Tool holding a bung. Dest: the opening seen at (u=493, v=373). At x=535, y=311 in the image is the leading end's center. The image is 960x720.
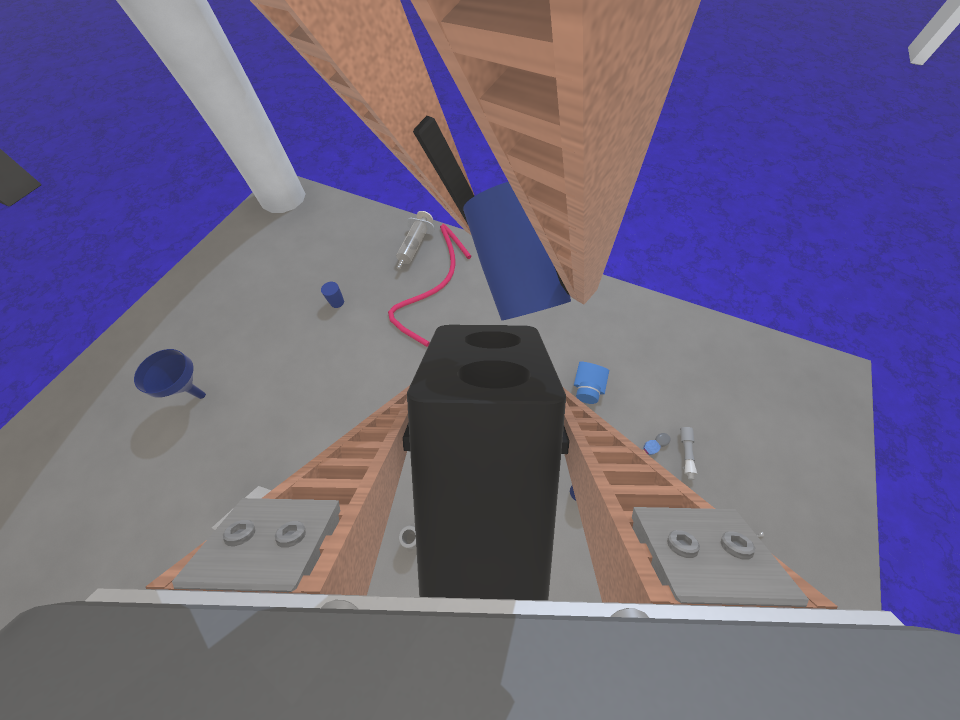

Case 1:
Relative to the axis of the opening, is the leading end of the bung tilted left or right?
right
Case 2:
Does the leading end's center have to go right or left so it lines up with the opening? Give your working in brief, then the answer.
Leading end at x=535, y=311, opening at x=493, y=373
Gap along the axis ≈ 19.2 mm
Pushed straight in, it lands at x=531, y=385
Its miss has a component of 38.0 px right
Scale that way ≈ 3.84 px/mm
Offset = 38.0 / 3.84 = 9.9 mm
=> left
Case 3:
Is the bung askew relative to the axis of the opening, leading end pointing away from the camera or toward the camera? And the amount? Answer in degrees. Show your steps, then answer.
If it were straight, the bung would be seen about 77° from end-on
It's seen about 89° from end-on
Its tail end leans 89 - 77 = 12° away from the camera, so its leading end points toward the camera
=> toward, 12°
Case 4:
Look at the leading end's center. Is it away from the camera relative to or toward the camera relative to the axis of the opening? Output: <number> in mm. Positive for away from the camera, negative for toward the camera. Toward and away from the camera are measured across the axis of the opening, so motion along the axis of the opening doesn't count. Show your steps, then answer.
Leading end at x=535, y=311, opening at x=493, y=373
Gap along the axis ≈ 19.2 mm
Pushed straight in, it lands at x=531, y=385
Its miss has a component of 10.9 px toward the camera
Scale that way ≈ 1.51 px/mm
Offset = 10.9 / 1.51 = 7.2 mm
=> -7.2
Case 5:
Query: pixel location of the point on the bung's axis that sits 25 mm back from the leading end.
x=507, y=205
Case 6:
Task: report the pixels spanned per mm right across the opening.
3.7
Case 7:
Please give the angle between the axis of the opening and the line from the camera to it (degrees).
68°
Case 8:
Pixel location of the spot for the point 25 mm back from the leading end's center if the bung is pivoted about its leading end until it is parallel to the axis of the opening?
x=541, y=196
